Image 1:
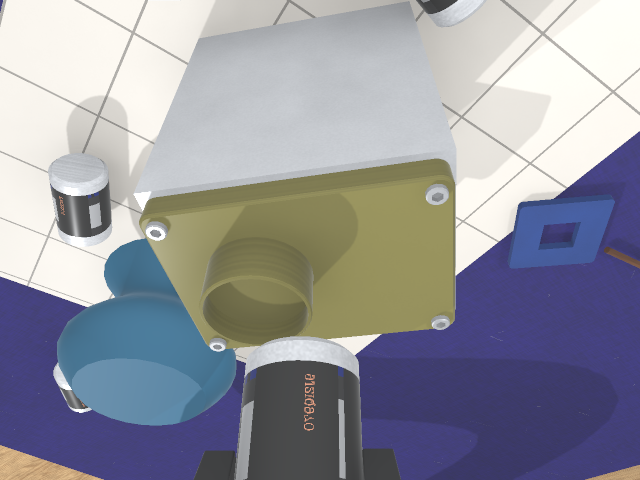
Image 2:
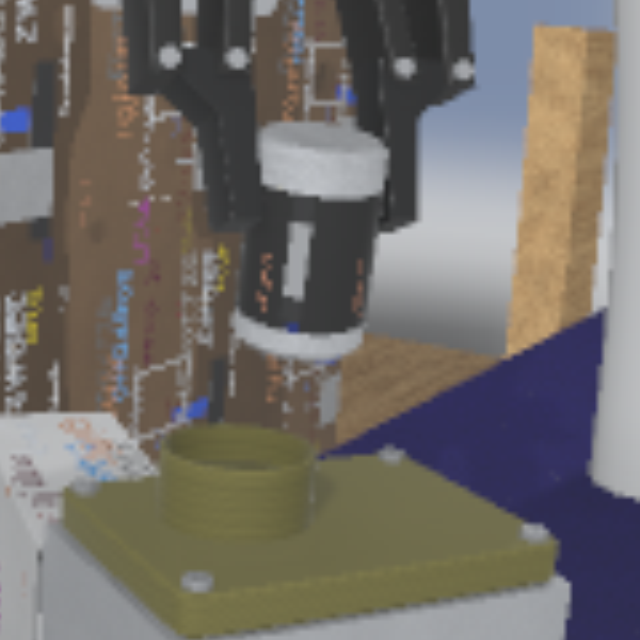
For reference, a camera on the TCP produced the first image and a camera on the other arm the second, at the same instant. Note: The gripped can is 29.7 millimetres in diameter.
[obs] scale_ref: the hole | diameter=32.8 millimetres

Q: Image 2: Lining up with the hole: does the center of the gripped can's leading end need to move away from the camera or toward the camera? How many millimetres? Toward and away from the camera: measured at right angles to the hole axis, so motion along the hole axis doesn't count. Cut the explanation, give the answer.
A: 14.3 mm toward
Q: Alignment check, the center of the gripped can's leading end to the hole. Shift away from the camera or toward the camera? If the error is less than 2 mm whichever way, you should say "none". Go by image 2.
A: toward
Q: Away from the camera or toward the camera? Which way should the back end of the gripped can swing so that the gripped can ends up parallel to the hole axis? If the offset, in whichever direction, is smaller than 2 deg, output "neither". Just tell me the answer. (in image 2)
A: away
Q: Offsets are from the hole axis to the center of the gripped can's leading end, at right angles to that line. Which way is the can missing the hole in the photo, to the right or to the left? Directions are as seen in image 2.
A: It's missing it to the right.
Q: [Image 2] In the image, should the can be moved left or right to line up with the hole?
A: Left
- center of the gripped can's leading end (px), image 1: (302, 358)
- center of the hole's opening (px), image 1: (255, 314)
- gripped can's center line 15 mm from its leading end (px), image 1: (301, 414)
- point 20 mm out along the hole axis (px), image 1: (249, 370)
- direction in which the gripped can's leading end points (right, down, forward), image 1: [0.01, -0.80, 0.60]
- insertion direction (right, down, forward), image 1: [0.01, -0.70, 0.72]
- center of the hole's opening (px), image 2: (238, 446)
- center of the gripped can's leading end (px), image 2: (296, 339)
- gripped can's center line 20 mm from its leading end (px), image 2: (307, 257)
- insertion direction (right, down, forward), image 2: [-0.05, 0.96, 0.26]
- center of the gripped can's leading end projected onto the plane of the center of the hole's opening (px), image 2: (289, 431)
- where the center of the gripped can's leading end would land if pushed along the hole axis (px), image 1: (305, 294)
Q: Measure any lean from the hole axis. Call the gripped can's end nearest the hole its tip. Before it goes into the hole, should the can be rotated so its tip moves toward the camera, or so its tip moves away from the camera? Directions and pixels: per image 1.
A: It should be rotated so its tip moves away from the camera.
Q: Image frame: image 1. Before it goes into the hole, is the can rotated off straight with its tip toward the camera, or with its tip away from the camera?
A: It's rotated with its tip toward the camera.
